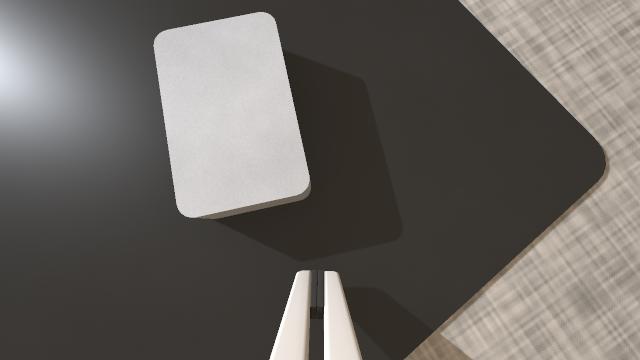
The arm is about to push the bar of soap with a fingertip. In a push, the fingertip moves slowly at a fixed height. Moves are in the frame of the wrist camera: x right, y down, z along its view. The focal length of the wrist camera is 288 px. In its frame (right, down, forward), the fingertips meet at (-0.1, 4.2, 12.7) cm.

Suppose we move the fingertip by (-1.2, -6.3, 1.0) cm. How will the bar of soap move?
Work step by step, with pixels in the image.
The push goes from (317, 276) to (292, 136).
In the image, it goes mostly up.
The center of mass is at (237, 119).
The push's line passes right of the center of mass.
Pushing up, right of the center of mass, turns it counterclockwise.
Answer: It slides, and turns counterclockwise by about 15° (seen from above).

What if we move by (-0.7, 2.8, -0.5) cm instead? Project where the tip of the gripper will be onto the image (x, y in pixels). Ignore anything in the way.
(302, 346)

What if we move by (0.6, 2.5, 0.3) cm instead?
(330, 329)
